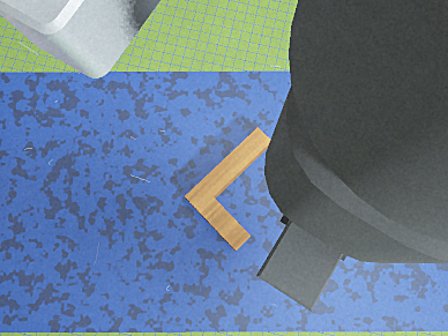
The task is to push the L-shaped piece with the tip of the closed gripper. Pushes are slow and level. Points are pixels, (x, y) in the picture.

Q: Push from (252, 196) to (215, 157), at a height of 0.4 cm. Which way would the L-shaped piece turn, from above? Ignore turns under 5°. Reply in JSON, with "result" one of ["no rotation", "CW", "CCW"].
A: {"result": "CCW"}
